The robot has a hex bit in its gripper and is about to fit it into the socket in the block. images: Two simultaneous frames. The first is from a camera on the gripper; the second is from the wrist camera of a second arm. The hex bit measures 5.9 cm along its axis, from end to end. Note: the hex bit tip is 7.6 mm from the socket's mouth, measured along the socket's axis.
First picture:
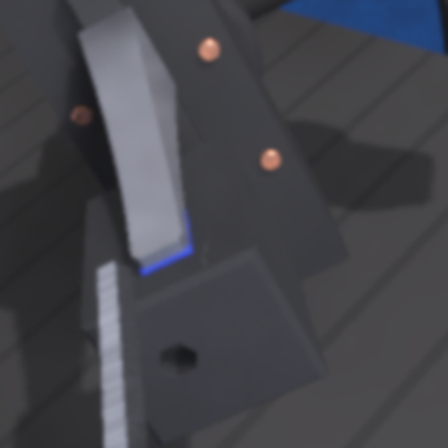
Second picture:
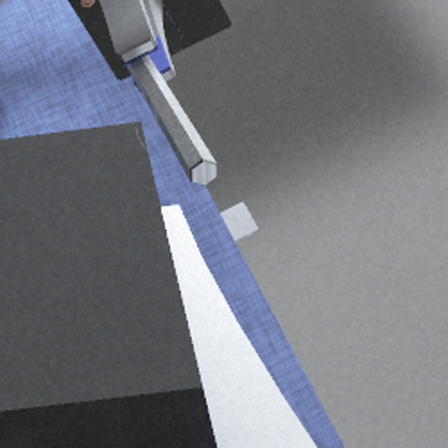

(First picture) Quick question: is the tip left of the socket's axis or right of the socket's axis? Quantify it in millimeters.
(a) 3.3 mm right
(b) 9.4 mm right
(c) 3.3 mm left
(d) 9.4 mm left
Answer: d
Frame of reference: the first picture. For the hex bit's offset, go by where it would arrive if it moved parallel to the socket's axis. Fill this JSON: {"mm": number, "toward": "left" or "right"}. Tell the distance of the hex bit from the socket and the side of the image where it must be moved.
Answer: {"mm": 9.4, "toward": "right"}
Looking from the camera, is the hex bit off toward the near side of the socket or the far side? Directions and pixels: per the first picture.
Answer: Near side
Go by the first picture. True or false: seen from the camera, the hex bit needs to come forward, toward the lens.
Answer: False
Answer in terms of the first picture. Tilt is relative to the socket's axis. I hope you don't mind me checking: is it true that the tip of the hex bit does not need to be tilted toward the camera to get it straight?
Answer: Yes
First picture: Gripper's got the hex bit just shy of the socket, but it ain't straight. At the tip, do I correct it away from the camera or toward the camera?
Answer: Away
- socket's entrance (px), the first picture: x=178, y=361
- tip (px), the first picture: x=114, y=275
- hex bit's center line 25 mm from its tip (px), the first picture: x=123, y=405
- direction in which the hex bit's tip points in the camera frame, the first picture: [-0.01, -0.47, 0.88]
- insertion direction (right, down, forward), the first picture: [0.04, -0.33, 0.94]
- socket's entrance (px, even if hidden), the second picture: x=77, y=226
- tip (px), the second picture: x=204, y=173
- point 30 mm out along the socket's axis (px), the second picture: x=69, y=119
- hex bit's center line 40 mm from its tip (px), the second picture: x=141, y=67
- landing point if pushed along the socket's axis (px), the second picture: x=214, y=203
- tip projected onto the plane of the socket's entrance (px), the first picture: x=114, y=248
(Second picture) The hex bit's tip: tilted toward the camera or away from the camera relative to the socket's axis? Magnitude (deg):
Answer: toward, 1°
